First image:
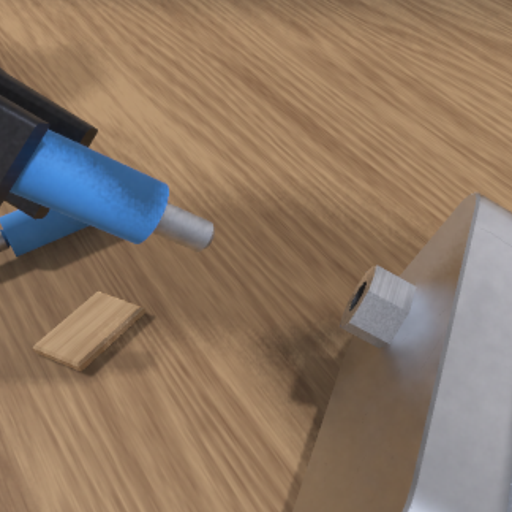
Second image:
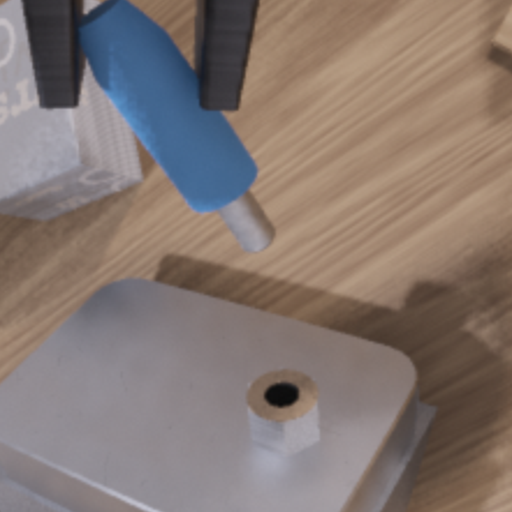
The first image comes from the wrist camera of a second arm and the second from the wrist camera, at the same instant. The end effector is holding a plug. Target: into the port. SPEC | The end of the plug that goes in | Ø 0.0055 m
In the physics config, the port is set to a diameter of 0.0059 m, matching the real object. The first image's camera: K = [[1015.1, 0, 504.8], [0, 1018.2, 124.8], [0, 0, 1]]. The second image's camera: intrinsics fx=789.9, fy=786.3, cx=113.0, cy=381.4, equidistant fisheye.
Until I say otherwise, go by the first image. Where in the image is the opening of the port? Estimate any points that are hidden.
x=358, y=296
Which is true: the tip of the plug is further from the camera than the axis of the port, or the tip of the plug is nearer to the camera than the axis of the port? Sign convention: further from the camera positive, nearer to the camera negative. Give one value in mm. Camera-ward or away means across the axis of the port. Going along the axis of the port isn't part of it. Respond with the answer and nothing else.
+0.6
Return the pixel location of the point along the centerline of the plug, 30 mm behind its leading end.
x=39, y=164
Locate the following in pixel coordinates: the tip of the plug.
x=208, y=238
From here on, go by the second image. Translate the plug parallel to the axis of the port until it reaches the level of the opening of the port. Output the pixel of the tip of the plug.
x=279, y=379
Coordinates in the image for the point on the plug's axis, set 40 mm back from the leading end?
x=99, y=13
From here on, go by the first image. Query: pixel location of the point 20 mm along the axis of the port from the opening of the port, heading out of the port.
x=257, y=241
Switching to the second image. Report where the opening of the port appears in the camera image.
x=282, y=394
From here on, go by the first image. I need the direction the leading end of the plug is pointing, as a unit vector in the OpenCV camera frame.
[0.70, 0.44, 0.57]
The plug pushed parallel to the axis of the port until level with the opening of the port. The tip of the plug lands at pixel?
x=347, y=313
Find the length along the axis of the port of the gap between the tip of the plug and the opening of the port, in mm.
27.4 mm
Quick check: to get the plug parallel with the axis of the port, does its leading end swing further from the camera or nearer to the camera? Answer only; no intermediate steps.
Nearer
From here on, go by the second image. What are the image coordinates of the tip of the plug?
x=261, y=242
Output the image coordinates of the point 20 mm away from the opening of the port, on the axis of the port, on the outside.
x=270, y=297
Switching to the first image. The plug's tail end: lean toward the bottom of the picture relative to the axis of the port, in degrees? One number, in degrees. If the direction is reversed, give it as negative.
+4
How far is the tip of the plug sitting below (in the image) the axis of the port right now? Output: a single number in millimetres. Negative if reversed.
+3.5
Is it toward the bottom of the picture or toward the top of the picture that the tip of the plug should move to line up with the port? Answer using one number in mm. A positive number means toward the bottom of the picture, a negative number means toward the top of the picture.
-3.5
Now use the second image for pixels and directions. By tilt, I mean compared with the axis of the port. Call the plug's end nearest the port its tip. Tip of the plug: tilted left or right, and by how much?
Right by 22°
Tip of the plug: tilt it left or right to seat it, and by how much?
Left by 22°
